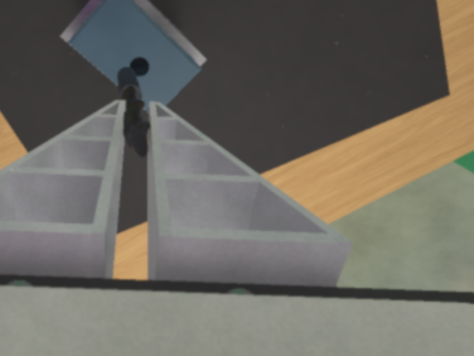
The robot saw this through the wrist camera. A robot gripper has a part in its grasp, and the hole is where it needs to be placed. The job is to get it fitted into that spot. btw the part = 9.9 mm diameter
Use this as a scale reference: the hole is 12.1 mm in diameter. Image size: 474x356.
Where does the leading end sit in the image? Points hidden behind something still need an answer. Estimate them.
[126, 75]
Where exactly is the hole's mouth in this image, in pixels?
[139, 66]
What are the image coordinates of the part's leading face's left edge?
[119, 75]
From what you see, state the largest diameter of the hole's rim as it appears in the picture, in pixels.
20 px
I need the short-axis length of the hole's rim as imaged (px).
20 px
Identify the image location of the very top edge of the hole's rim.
[139, 56]
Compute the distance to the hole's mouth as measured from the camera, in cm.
23.1 cm
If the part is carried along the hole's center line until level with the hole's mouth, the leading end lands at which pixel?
[125, 62]
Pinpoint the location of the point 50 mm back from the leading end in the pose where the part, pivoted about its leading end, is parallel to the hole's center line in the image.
[127, 107]
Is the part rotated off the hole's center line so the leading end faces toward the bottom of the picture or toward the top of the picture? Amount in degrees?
Down, 3.0°
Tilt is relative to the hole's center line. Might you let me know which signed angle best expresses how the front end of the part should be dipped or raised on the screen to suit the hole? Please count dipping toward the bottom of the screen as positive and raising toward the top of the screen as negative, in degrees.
-3.0°
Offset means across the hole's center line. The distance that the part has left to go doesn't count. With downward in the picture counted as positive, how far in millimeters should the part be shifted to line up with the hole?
+2.6 mm
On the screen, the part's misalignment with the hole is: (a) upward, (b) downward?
(a) upward
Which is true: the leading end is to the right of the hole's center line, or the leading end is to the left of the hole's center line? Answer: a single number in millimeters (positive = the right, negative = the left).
-8.2
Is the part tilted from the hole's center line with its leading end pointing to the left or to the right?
Left
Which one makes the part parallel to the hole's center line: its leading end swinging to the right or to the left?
Right
